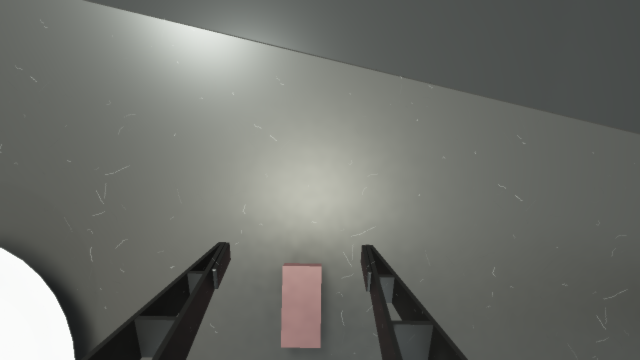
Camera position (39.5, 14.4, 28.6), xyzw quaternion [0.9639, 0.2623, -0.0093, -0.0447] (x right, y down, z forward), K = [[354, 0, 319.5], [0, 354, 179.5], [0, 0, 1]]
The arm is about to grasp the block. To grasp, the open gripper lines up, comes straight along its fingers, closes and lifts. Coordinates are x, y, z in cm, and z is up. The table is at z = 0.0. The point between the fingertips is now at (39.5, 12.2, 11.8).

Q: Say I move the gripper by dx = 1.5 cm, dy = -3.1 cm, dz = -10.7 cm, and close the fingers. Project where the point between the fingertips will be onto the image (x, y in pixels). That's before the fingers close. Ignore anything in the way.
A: (300, 282)

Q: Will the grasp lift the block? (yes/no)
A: yes

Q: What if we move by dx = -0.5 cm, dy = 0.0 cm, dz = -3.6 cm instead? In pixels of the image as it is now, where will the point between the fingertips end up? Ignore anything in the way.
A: (292, 240)

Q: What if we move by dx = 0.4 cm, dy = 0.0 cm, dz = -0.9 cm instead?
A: (303, 253)

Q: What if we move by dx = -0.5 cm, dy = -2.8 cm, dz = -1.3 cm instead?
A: (260, 292)

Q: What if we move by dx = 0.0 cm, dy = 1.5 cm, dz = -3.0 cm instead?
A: (313, 222)
